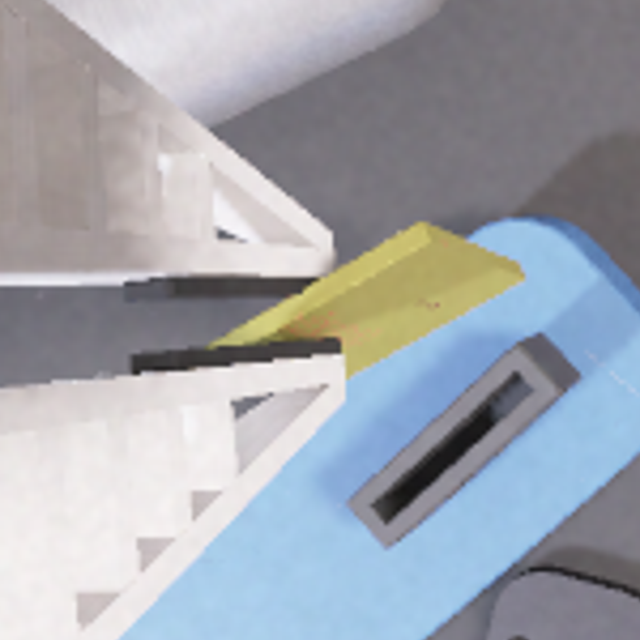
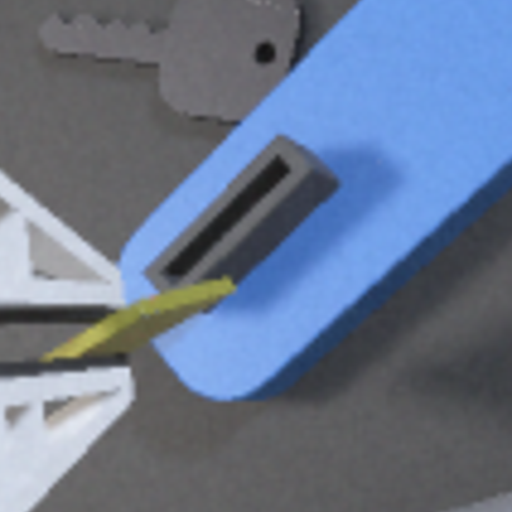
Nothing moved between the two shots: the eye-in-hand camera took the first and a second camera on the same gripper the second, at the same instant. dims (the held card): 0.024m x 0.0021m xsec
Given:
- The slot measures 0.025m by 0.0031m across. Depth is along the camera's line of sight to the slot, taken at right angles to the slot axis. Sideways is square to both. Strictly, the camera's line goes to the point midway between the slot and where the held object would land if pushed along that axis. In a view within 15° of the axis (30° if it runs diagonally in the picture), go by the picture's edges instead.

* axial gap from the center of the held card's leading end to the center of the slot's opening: 16.0 mm

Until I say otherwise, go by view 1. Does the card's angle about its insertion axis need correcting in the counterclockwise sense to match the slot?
Yes.

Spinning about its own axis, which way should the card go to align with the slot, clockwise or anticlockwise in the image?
It should go anticlockwise.
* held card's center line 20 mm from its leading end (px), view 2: (102, 343)

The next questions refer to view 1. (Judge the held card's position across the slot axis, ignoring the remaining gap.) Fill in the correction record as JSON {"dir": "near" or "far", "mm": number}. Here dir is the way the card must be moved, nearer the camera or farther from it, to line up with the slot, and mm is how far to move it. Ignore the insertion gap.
{"dir": "far", "mm": 9.4}
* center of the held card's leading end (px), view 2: (162, 325)
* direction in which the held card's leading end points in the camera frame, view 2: [0.48, -0.14, 0.86]
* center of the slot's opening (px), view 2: (224, 222)
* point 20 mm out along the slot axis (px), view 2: (168, 203)

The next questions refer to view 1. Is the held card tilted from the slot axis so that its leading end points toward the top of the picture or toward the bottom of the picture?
down

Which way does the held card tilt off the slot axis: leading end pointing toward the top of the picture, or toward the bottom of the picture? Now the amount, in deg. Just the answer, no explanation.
10° down
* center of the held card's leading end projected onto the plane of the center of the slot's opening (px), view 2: (207, 332)
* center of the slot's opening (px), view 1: (450, 449)

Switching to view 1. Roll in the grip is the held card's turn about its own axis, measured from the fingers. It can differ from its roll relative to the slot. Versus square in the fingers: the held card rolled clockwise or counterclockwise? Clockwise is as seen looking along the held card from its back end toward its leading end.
counterclockwise
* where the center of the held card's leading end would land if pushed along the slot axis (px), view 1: (466, 311)
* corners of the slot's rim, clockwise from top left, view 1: (369, 505), (515, 370), (533, 390), (386, 524)
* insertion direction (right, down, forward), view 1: [0.42, -0.11, 0.90]
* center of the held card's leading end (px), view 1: (428, 324)
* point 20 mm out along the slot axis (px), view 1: (401, 480)

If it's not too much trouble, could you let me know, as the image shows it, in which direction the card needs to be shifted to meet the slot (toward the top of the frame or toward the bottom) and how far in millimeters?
Toward the bottom of the frame, 13.8 mm

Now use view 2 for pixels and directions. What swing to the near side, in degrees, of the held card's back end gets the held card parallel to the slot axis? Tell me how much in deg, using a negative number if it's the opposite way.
-5

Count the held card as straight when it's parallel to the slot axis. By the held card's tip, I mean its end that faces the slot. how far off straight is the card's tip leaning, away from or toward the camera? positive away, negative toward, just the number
+5°

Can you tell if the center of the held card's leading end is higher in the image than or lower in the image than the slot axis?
lower

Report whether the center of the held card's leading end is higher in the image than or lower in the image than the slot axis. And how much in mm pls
16.6 mm lower
